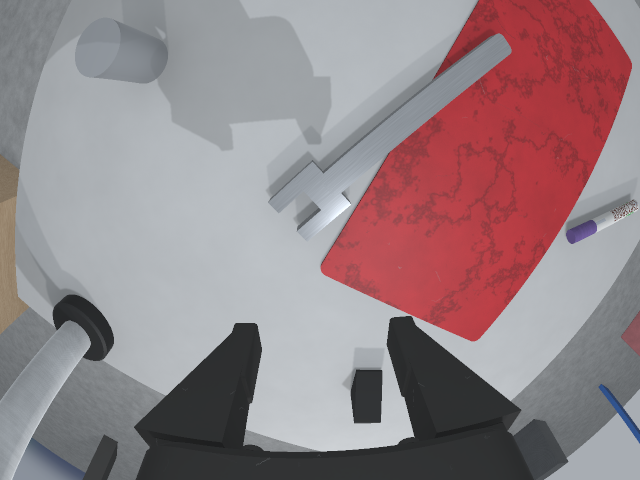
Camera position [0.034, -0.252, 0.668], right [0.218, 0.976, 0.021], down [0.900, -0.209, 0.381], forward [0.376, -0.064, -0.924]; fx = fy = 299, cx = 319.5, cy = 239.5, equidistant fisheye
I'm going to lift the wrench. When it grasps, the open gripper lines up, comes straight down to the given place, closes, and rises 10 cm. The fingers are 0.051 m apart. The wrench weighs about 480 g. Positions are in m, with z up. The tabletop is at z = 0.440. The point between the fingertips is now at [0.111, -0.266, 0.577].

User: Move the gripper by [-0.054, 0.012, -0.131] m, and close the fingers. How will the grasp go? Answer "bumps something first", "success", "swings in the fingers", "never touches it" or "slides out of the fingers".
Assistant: bumps something first

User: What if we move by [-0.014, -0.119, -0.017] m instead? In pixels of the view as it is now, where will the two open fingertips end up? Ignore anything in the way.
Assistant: [76, 316] and [140, 323]

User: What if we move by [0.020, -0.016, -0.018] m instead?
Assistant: [247, 347] and [351, 345]

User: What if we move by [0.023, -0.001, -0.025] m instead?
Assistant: [280, 337] and [380, 333]

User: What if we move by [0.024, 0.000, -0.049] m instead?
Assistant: [285, 311] and [373, 307]
